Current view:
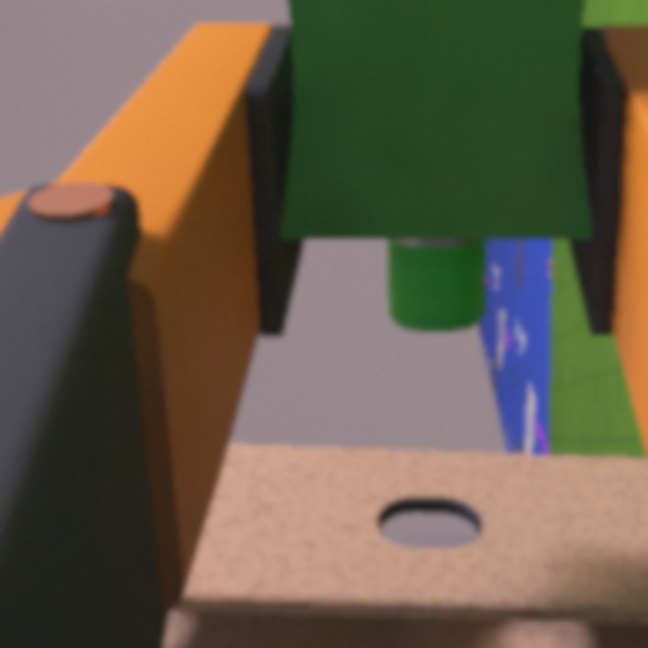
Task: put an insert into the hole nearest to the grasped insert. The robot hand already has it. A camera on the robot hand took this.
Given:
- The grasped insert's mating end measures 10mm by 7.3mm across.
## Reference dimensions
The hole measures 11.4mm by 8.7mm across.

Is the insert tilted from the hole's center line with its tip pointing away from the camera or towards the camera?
away
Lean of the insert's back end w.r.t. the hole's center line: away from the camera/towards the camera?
towards
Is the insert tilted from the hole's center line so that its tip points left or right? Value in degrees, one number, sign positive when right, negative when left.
3
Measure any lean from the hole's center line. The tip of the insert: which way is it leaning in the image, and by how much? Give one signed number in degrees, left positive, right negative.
-3°
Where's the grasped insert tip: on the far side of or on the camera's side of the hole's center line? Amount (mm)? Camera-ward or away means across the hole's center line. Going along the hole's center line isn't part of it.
4.4 mm to the camera's side
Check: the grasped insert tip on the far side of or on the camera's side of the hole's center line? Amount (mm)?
4.4 mm to the camera's side
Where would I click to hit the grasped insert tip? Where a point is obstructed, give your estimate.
(437, 314)
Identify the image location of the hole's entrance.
(429, 521)
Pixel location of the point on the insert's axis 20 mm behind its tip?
(437, 132)
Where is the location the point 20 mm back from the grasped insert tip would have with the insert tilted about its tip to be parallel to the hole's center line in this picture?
(447, 129)
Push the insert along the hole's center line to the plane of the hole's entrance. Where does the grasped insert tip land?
(424, 546)
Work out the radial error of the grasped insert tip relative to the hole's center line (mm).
4.4
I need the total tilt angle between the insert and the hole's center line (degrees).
4
